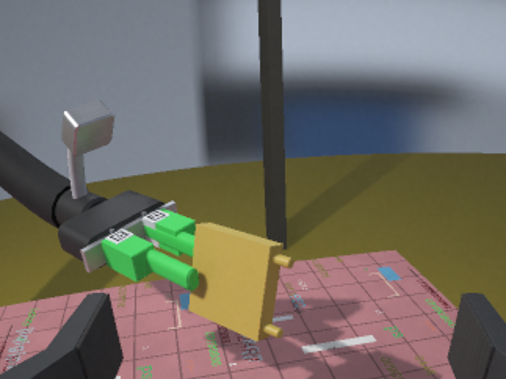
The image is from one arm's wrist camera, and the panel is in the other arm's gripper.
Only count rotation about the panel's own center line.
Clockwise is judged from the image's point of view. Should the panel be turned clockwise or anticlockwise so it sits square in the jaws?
Anticlockwise
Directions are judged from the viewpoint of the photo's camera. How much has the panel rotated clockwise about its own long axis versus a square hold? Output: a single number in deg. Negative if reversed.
+20
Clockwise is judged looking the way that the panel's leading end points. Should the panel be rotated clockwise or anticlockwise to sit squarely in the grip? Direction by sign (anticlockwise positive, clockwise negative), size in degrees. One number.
-20
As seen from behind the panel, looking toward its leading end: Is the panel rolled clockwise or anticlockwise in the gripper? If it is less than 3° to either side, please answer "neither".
Anticlockwise
